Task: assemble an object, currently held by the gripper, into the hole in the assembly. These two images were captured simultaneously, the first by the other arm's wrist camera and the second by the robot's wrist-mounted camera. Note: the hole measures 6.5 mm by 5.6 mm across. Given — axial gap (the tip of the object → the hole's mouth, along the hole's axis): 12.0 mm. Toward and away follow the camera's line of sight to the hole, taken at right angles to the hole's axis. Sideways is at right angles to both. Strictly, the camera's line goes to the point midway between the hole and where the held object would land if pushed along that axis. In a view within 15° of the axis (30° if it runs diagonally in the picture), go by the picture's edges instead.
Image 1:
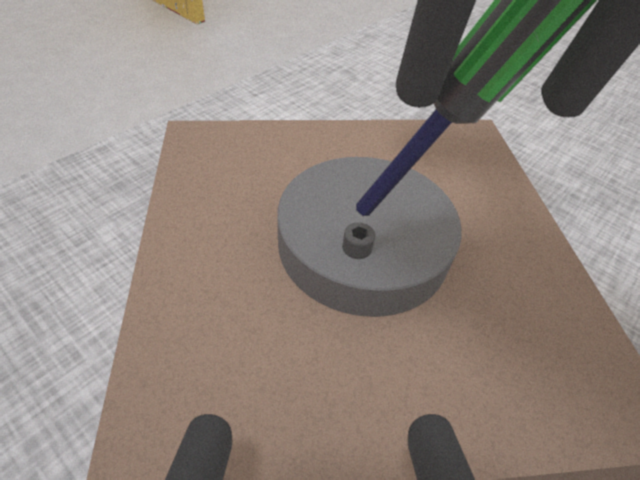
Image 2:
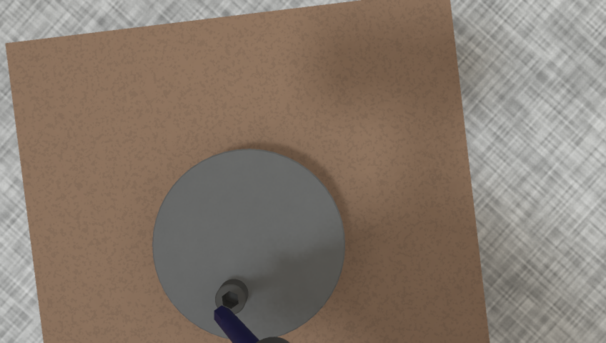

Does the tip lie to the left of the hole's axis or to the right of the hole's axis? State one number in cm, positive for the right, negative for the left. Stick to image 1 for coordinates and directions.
-0.08
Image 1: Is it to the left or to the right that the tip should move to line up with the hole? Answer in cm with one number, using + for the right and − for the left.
0.08
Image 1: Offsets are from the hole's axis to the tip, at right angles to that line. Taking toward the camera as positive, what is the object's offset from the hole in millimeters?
1.2 mm
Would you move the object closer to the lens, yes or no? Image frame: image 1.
No
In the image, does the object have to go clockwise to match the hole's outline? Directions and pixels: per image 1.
No.
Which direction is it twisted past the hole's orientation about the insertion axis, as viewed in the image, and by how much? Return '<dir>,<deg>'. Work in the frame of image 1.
clockwise,7
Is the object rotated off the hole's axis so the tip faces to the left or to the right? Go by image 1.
left
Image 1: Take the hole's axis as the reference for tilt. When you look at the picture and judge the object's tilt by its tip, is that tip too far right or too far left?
The tip is too far left.
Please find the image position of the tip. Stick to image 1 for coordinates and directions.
(362, 210)
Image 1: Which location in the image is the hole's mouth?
(360, 232)
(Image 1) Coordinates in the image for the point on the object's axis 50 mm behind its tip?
(468, 87)
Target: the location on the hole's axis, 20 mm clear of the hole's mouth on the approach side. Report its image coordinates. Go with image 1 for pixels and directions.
(368, 190)
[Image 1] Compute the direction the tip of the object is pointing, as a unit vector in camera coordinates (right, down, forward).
[-0.47, 0.58, 0.67]
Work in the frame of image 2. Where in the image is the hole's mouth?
(230, 299)
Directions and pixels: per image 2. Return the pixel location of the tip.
(221, 313)
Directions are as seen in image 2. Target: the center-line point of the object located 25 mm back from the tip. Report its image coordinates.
(244, 340)
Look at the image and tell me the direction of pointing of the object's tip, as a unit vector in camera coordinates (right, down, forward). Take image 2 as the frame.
[-0.42, -0.01, 0.91]
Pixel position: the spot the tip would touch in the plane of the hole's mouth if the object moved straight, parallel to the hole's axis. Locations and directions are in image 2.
(227, 302)
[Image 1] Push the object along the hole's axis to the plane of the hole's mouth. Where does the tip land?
(357, 234)
